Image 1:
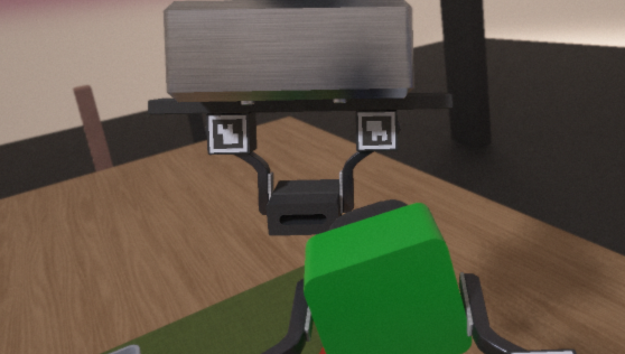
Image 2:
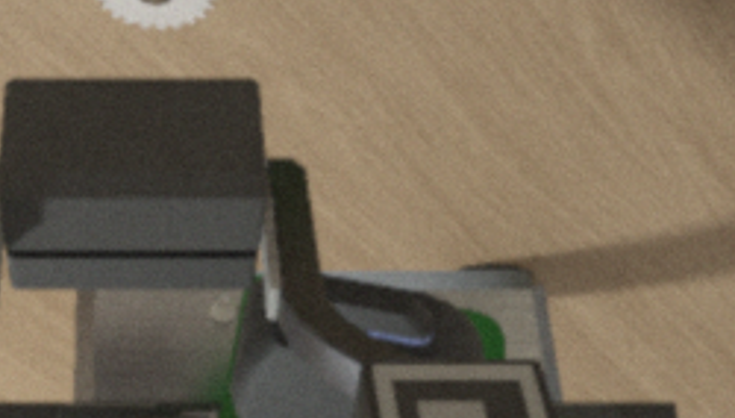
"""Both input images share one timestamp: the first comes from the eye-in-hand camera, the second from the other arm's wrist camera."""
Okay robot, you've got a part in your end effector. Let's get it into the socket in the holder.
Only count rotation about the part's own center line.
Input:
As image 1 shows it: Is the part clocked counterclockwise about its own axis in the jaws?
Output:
yes
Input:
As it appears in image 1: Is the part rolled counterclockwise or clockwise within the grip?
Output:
counterclockwise
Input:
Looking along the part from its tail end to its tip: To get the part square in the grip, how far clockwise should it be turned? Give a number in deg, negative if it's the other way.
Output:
14
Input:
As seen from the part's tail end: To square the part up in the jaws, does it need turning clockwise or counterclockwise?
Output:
clockwise
